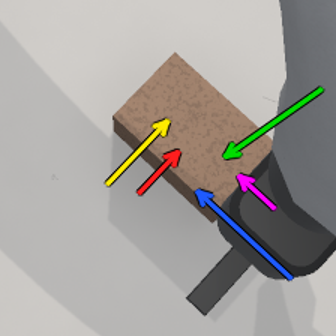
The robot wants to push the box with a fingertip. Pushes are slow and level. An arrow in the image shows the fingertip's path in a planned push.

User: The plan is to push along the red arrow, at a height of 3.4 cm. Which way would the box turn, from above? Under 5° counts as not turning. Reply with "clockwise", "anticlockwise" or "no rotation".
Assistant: no rotation
